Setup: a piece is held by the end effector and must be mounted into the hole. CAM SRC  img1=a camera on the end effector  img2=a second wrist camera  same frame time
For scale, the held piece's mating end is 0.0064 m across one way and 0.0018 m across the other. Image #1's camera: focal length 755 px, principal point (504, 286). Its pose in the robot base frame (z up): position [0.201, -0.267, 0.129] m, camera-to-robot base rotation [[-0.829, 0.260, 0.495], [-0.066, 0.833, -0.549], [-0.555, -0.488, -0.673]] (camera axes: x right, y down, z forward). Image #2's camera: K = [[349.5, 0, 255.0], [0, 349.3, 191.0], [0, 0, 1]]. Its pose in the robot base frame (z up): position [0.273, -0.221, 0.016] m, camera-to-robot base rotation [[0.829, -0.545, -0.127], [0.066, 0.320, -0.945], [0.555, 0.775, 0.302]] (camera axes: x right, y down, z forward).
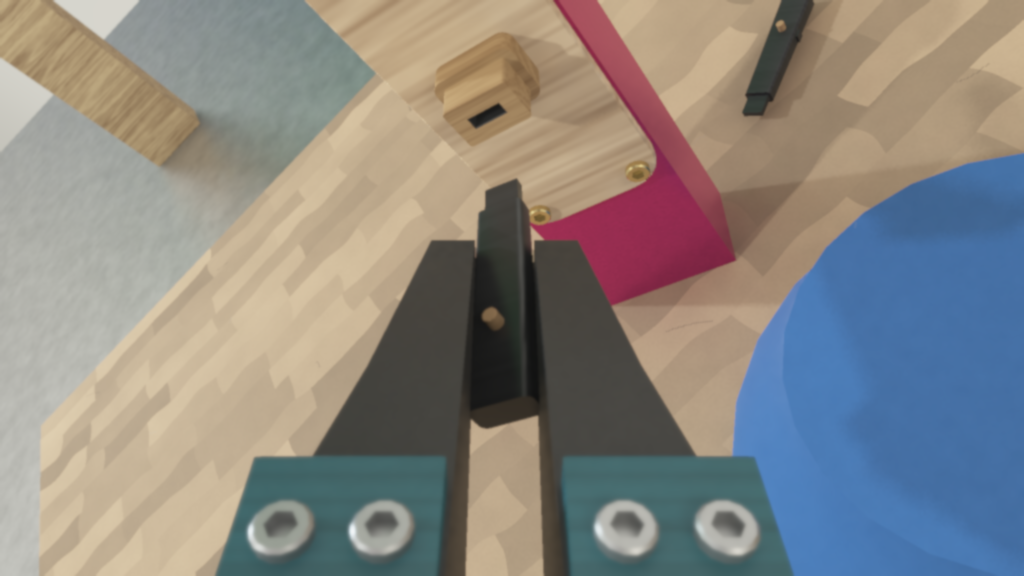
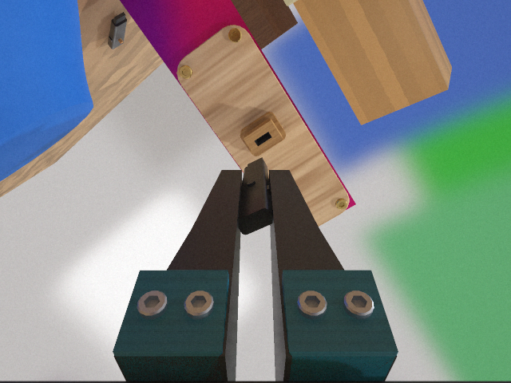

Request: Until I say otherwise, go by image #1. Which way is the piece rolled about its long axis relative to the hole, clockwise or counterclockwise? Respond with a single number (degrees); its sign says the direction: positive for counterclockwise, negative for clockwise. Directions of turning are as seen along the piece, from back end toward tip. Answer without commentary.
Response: -6
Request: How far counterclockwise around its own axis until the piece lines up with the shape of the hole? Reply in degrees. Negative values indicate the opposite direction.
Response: 6
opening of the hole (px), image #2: (263, 139)
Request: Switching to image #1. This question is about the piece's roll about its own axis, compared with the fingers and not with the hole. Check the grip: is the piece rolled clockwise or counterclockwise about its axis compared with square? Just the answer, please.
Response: counterclockwise
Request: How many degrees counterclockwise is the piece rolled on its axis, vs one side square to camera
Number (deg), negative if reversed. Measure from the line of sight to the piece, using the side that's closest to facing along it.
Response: 27
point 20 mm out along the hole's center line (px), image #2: (263, 150)
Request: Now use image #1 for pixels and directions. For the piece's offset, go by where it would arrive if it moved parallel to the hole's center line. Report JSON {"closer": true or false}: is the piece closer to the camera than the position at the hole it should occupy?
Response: {"closer": true}
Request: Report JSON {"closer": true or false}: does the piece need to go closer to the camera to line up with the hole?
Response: {"closer": false}
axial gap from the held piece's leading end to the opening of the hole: 23 mm
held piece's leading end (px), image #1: (503, 187)
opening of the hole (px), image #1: (487, 116)
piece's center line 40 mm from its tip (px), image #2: (255, 212)
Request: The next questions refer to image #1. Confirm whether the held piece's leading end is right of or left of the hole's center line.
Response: right
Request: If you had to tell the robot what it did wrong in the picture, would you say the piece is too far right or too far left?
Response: I'd say it's too far right.
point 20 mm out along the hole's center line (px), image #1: (486, 190)
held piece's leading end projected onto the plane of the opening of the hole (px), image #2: (256, 147)
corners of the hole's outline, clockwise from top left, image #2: (254, 141), (268, 132), (271, 137), (258, 145)
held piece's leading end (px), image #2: (255, 162)
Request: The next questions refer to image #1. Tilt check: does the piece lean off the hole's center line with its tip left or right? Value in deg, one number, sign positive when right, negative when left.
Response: 0
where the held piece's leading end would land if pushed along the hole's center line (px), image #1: (502, 100)
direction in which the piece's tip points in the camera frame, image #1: [-0.01, -0.76, 0.65]
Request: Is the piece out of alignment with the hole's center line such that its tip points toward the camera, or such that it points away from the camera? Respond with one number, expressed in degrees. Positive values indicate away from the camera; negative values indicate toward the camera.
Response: 4
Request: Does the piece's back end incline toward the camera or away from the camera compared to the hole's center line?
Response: toward
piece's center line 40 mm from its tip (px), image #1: (505, 379)
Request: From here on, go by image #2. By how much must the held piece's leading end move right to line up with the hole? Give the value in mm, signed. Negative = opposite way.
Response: 3
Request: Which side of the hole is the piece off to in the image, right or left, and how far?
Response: Left, 3 mm
